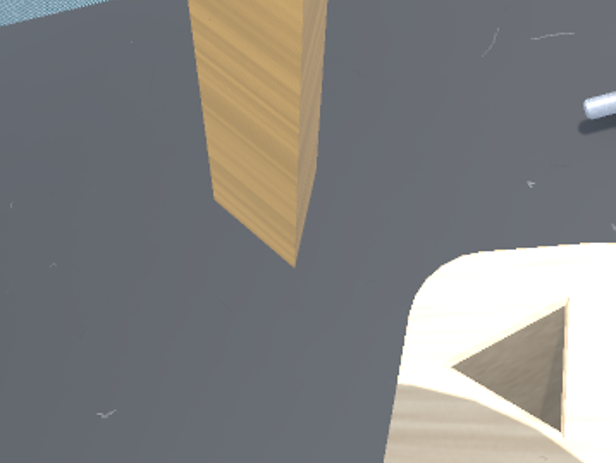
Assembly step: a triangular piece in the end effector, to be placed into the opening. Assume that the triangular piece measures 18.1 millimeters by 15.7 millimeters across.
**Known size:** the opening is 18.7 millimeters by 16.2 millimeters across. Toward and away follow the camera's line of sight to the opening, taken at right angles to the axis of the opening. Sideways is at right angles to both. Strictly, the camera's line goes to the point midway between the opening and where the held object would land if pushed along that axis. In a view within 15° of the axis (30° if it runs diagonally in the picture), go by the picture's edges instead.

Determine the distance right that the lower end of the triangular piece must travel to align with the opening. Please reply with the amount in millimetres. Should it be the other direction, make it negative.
17.7

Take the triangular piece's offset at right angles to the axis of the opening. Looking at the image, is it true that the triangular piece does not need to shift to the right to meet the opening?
No

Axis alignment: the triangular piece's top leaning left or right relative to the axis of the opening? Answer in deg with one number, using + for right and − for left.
17

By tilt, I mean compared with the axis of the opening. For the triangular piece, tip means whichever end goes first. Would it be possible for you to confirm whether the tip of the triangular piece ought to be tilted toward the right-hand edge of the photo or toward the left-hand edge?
It ought to be tilted toward the right-hand edge.

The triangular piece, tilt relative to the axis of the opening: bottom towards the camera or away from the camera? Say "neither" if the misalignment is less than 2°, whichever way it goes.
Away

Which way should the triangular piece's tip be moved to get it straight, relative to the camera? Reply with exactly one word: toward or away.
toward

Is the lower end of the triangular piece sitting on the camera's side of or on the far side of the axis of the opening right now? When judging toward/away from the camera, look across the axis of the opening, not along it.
Far side

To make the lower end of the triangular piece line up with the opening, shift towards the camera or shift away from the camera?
Towards
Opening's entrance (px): [522, 363]
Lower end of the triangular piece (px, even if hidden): [274, 214]
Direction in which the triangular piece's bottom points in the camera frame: [0.00, 0.58, 0.81]
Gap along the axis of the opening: 13.2 mm
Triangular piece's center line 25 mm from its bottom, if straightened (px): [198, 114]
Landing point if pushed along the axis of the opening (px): [310, 260]
